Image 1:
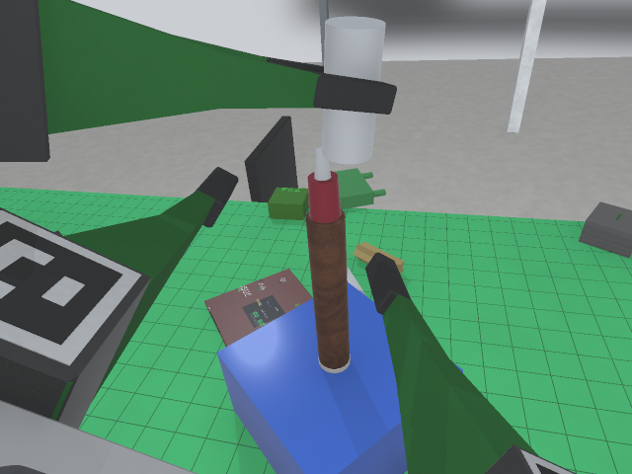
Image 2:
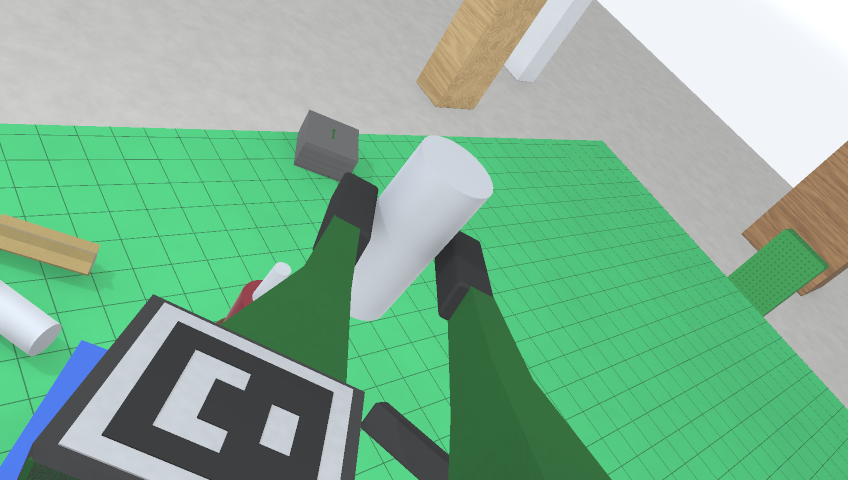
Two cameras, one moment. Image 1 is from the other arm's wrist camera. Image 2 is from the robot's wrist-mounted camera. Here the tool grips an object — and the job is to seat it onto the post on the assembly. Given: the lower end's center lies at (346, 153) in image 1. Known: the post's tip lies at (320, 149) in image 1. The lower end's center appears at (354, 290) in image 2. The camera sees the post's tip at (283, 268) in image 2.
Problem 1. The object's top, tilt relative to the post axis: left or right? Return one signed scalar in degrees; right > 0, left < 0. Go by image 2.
5

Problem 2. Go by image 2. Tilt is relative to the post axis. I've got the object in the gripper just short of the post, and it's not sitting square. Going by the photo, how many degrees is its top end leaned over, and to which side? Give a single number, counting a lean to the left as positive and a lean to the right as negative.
-5°

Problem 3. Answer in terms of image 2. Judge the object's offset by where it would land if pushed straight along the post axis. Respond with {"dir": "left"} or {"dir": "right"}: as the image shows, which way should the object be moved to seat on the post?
{"dir": "left"}

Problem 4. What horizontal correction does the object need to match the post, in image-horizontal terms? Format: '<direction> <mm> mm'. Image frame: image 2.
left 15.0 mm

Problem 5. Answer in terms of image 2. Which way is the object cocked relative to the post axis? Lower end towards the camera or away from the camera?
towards

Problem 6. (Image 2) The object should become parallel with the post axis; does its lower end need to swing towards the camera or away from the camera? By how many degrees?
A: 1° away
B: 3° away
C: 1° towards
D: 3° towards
B
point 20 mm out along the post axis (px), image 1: (317, 89)
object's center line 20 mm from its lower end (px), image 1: (351, 89)
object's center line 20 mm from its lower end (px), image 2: (406, 228)
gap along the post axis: 3.5 mm
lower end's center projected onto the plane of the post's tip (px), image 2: (347, 300)
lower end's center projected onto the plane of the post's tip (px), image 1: (347, 163)

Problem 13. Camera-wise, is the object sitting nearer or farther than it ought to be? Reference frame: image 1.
nearer

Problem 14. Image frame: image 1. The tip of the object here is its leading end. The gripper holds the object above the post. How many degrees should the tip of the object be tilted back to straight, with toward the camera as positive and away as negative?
+3°

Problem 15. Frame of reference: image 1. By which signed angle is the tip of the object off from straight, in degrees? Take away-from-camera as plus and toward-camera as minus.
+3°
